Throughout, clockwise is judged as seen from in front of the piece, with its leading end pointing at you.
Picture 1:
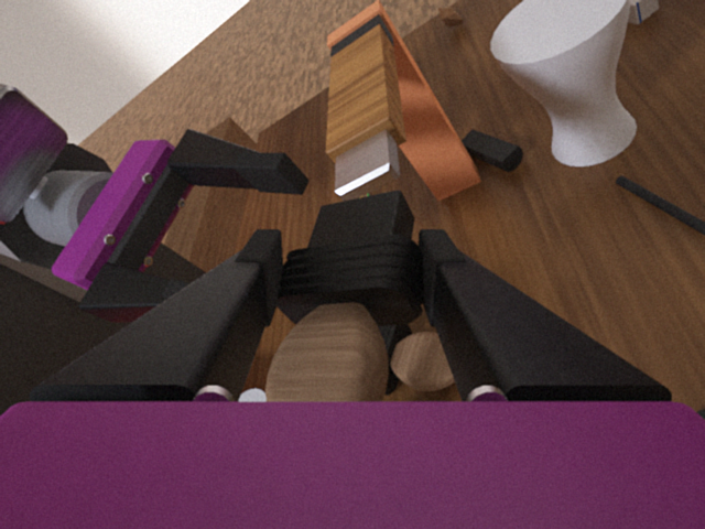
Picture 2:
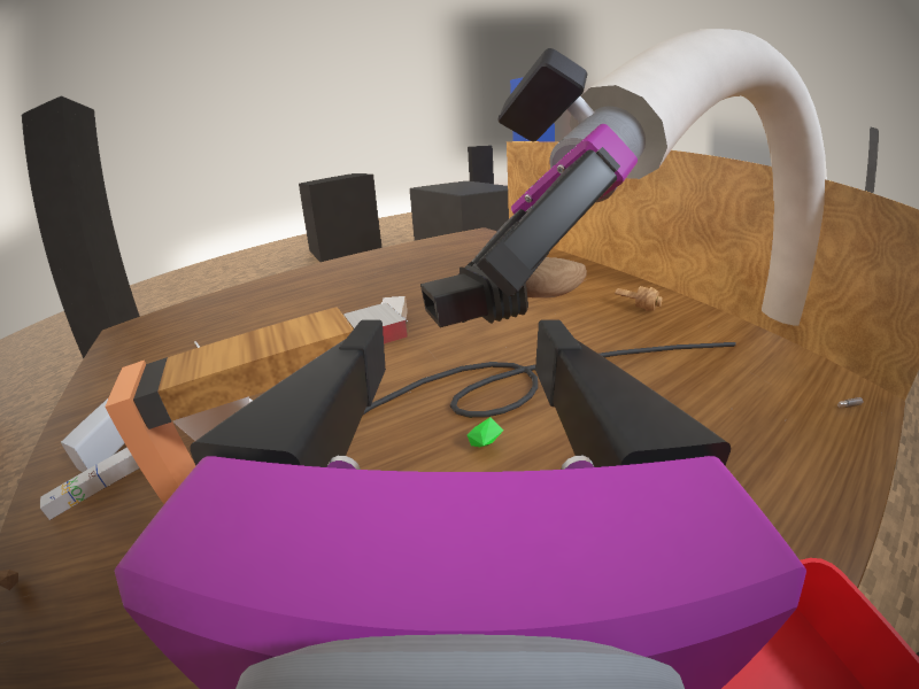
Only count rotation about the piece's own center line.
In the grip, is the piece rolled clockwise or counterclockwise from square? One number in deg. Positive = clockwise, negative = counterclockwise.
+26
